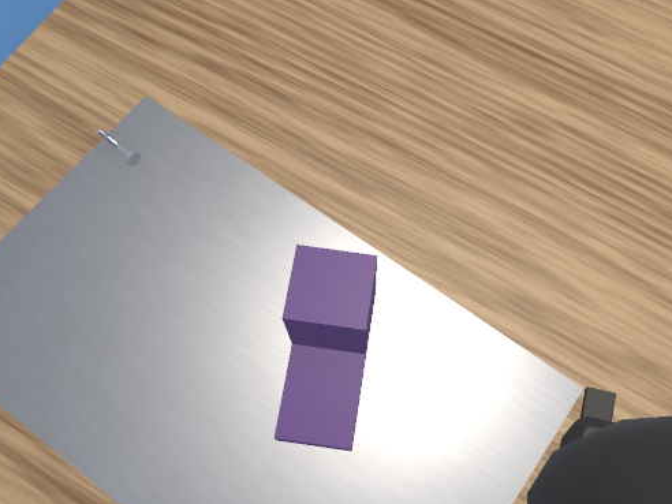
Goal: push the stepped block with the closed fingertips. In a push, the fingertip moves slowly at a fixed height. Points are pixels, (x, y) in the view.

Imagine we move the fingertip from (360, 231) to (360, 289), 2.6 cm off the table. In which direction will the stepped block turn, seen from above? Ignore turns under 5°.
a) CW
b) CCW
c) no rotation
a

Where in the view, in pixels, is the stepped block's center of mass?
(330, 321)

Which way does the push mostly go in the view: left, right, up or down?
down
